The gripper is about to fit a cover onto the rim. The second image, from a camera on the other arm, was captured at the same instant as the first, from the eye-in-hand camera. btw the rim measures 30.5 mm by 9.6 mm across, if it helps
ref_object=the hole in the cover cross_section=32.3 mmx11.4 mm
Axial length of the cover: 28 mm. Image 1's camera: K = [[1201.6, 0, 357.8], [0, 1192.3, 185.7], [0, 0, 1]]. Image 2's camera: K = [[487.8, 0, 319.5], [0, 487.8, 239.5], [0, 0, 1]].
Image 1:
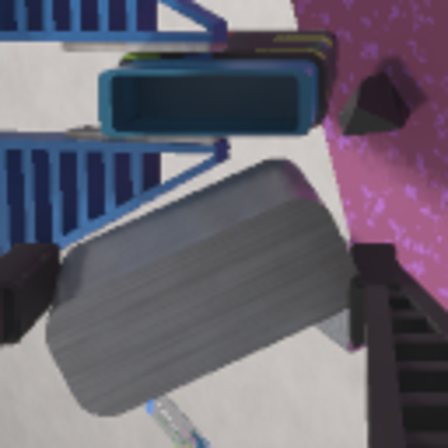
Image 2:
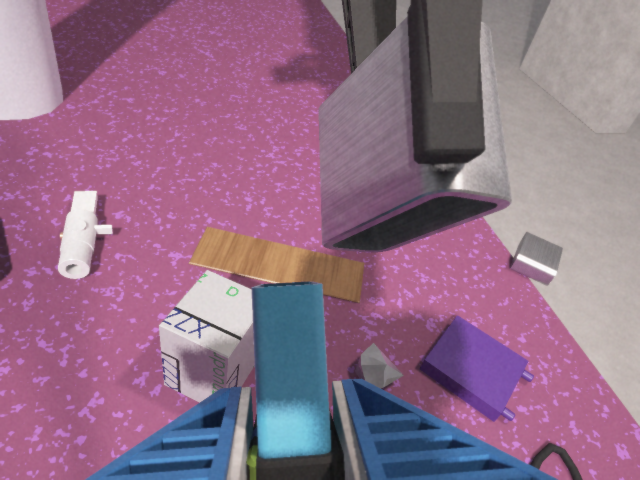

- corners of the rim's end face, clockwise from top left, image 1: (97, 70), (311, 70), (311, 136), (99, 136)
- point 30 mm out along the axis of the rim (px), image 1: (172, 127)
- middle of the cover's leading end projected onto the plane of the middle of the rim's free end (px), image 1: (202, 237)
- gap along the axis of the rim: 8 mm
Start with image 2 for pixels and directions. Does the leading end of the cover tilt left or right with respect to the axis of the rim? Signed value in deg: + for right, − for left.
-1
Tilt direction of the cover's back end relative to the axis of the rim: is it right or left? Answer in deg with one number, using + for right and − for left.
1
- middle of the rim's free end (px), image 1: (204, 103)
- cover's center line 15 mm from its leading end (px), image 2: (398, 144)
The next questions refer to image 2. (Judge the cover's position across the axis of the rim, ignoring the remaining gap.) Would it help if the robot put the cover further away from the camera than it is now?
No
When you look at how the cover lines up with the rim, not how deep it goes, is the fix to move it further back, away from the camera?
No
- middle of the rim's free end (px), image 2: (286, 283)
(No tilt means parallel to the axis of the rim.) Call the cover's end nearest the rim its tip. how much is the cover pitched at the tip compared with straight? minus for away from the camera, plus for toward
+10°
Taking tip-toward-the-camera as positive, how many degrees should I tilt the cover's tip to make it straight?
-10 degrees
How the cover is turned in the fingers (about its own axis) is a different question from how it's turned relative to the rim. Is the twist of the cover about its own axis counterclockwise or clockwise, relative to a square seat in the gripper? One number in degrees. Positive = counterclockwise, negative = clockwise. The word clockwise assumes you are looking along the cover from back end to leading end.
23
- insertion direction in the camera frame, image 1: [0.00, -0.16, 0.99]
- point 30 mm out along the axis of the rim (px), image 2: (278, 103)
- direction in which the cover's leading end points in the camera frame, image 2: [0.02, 0.97, -0.24]
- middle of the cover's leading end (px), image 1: (195, 249)
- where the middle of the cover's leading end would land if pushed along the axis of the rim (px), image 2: (407, 277)
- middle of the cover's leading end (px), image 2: (403, 228)
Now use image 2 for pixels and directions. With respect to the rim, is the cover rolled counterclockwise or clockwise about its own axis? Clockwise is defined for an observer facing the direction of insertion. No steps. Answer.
counterclockwise
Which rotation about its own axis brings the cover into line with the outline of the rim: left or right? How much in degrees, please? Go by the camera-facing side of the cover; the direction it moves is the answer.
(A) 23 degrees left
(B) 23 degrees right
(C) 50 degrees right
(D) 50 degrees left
A
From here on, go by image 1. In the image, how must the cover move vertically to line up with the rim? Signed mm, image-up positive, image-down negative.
+20 mm
